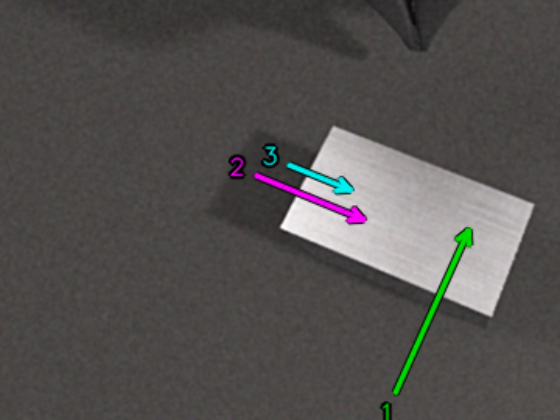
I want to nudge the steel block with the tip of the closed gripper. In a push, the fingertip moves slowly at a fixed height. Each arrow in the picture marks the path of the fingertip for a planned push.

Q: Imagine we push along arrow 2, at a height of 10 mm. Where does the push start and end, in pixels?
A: From [256, 175] to [362, 219]

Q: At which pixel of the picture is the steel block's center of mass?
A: [414, 233]

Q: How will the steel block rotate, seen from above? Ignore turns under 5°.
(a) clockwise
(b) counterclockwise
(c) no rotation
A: c
